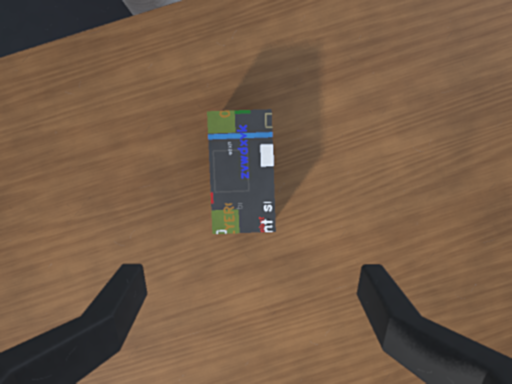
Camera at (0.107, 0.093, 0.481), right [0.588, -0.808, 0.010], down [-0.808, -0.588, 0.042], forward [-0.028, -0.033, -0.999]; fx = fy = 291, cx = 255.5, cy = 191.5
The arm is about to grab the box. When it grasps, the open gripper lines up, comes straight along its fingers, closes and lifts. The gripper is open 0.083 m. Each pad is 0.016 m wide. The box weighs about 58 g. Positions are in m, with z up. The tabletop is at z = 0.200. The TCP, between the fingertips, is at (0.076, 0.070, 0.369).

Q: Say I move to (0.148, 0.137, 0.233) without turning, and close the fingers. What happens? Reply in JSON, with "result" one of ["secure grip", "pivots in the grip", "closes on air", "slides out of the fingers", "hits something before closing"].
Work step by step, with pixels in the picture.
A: Open fingertips: (190, 110) and (288, 110)
Their height above the table: 0.033 m
Way in: clear.
The fingers overlap it by 0.016 m from their tips.
Width at the pads: 0.051 m
Once gripped, the pads press on it head-on.
Weight: about 58 g
Center of mass: (242, 172)
The pads can hold that.
Answer: {"result": "secure grip"}

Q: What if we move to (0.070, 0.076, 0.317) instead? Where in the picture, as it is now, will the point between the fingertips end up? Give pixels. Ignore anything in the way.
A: (238, 251)

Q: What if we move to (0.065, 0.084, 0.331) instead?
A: (219, 256)
